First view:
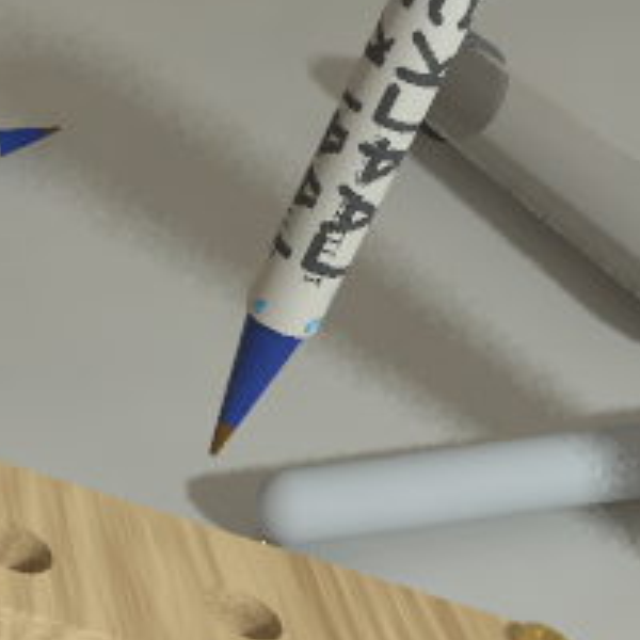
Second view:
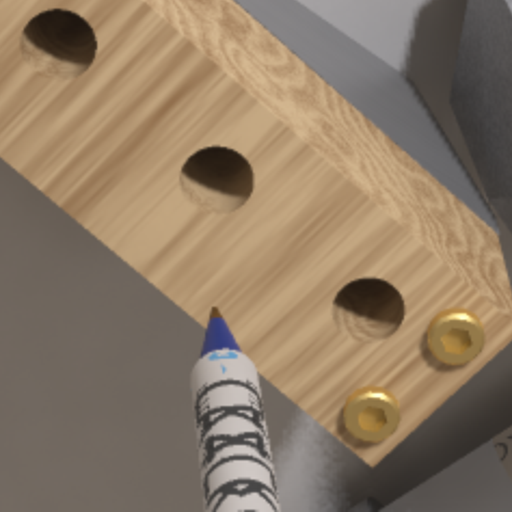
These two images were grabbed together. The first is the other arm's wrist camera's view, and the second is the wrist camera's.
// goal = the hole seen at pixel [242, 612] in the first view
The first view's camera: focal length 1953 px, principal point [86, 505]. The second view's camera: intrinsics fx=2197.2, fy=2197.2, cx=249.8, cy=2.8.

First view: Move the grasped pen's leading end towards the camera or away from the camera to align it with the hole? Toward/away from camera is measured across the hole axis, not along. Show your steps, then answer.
The first view: leading end at [212, 454], hole at [242, 612]
The second view: leading end at [214, 309], hole at [216, 180]
Let g be the gap along the axis, d the offset away from the first view's camera, and s the offset to the right in the first view
s ≈ -9.8 mm
In the first view it looks 11.7 mm out along the axis: 0.89 g + 0.46 d + 0.01 s = 11.7
In the second view it looks 0.2 mm across the axis (right is positive): -0.92 d - 0.4 s = 0.2
Solving: g = 11.2 mm, d = 4.0 mm
=> Towards

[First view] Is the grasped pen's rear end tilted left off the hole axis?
Yes

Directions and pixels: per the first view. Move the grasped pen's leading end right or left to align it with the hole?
Right

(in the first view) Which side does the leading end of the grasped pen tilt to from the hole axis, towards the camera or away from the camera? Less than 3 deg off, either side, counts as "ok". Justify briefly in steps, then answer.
Leading end at [212, 454]
30 mm back along its center line: [346, 181]
If it were straight, that would be at [359, 179]
The difference has a component of 6.6 px towards the camera
At about 3.06 px/mm, that's 6.6 / 3.06 = 2.2 mm
Its rear end leans asin(2.2 / 30) = 4° that way, so its leading end points away from the camera
=> Away
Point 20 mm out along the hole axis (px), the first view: [339, 443]
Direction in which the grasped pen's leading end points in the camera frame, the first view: [-0.36, 0.78, 0.51]
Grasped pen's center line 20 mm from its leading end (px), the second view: [226, 398]
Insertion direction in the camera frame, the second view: [0.00, -0.33, 0.94]
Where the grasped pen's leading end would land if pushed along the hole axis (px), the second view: [215, 264]
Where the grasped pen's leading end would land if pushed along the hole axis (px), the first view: [162, 546]
